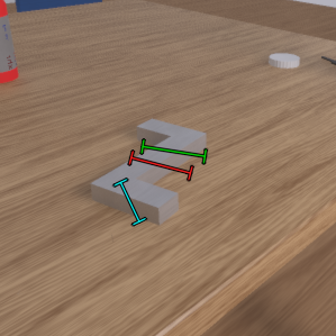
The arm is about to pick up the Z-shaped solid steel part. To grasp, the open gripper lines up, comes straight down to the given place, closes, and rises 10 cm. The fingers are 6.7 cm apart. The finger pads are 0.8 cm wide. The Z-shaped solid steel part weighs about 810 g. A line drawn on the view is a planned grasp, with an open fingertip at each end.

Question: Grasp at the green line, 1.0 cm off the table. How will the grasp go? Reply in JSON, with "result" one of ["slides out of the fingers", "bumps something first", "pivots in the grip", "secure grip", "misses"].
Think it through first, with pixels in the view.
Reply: Open fingertips: (142, 146) and (204, 156)
Way in: clear.
The fingers overlap it by 0.7 cm from their tips.
Width at the pads: 2.9 cm
Once gripped, the pads press on it about 15° from head-on.
Weight: about 810 g
Center of mass: (155, 163), 2.8 cm horizontally from the middle of where it's gripped
That's more twist than the pads can resist.
Answer: {"result": "pivots in the grip"}
